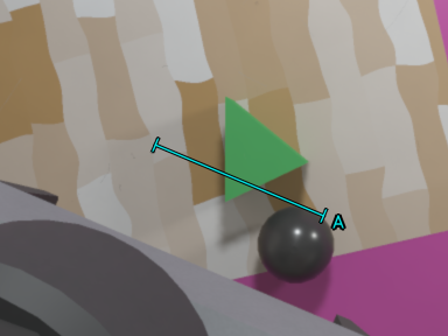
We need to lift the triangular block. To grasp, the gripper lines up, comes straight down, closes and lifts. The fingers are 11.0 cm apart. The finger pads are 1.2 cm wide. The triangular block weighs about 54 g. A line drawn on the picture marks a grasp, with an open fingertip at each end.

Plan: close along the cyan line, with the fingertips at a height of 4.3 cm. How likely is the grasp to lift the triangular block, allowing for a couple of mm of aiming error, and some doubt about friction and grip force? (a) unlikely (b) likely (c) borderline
a
